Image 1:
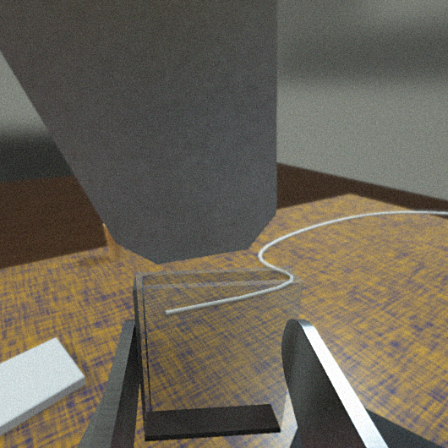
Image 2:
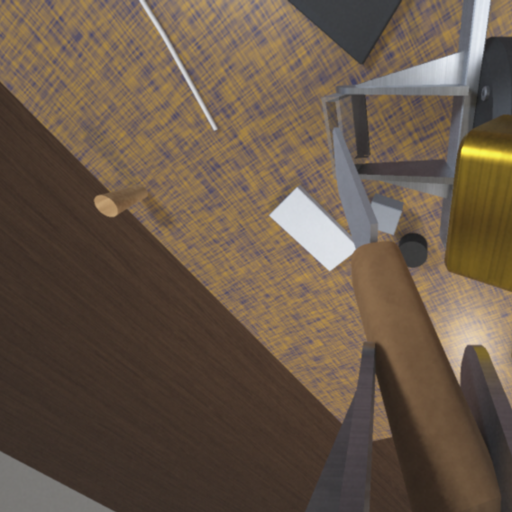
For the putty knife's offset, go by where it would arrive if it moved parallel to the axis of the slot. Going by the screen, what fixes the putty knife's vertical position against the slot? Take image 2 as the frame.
Bring it higher
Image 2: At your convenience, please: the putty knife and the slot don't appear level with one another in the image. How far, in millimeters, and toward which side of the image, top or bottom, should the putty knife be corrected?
Toward the top, 3.1 mm
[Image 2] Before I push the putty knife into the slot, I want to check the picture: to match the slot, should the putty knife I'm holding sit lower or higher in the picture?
higher
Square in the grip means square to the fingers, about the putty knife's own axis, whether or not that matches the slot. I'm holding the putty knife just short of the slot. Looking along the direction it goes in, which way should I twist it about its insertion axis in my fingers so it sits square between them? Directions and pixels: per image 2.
Counterclockwise
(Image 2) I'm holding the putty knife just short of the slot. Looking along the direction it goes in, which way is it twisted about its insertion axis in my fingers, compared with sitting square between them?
Clockwise
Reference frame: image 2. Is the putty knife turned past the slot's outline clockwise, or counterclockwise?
clockwise
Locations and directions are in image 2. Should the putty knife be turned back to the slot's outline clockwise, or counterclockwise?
counterclockwise
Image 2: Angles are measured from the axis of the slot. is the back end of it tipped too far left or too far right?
right
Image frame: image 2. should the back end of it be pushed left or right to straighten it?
left
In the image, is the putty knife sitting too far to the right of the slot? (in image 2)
Yes
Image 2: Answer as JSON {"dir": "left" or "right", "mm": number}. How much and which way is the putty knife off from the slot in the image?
{"dir": "right", "mm": 1.3}
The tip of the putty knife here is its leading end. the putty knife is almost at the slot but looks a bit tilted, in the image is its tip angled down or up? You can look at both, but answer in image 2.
its tip is angled up.
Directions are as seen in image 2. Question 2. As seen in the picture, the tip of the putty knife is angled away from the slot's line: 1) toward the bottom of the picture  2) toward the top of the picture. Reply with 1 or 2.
2
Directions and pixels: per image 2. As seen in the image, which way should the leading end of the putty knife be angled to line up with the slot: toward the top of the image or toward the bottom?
bottom
